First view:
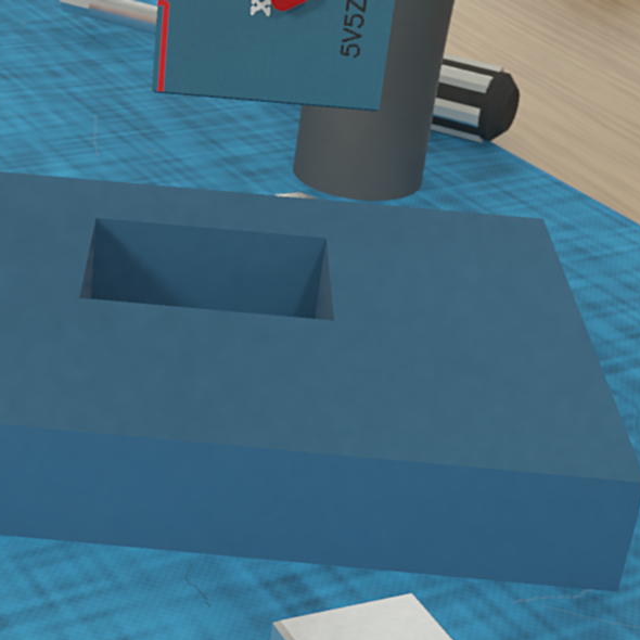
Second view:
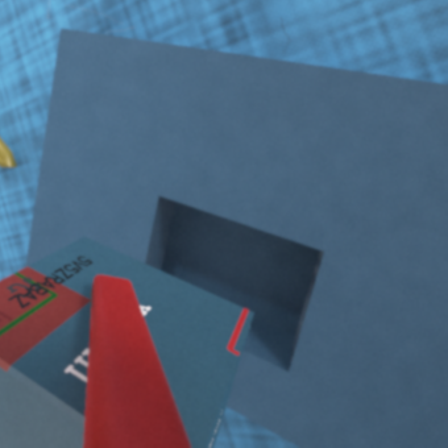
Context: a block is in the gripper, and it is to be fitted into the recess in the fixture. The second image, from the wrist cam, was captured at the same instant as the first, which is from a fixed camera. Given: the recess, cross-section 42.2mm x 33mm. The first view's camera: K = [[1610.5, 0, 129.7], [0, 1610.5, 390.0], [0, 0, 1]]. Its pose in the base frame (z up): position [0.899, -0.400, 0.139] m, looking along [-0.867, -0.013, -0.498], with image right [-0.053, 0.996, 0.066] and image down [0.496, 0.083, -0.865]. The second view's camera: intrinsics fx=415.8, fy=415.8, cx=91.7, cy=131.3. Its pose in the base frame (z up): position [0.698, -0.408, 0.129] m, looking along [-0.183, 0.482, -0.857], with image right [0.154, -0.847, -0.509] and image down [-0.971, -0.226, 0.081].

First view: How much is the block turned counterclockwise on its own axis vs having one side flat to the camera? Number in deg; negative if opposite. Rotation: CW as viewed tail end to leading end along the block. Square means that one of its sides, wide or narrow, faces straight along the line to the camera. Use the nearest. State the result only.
1
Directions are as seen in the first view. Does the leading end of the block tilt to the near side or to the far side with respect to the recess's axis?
Far side
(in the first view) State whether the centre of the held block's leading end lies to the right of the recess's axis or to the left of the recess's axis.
Right
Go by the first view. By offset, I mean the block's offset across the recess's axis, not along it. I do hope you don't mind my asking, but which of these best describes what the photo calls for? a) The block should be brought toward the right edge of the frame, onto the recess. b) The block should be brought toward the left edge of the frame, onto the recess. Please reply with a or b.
b
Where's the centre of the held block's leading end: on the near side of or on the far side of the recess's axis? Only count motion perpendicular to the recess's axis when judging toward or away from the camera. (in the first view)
Near side
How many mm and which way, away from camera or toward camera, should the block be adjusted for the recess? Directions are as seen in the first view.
1.0 mm away from the camera.
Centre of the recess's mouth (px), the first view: (208, 266)
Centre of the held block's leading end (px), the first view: (266, 73)
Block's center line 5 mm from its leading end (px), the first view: (269, 43)
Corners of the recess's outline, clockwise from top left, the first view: (95, 217), (326, 238), (334, 320), (79, 298)
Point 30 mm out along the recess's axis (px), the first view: (225, 101)
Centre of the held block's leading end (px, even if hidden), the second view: (146, 328)
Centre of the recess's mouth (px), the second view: (219, 278)
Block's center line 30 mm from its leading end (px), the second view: (63, 429)
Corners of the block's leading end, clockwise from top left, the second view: (87, 239), (250, 312), (215, 432), (65, 341)
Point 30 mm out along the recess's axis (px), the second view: (183, 334)
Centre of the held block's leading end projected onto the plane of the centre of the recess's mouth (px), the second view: (198, 265)
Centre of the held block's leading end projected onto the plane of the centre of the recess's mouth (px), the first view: (243, 272)
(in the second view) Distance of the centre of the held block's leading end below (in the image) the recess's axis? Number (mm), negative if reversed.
-2.4
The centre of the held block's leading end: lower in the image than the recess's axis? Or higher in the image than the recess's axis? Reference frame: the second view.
Higher
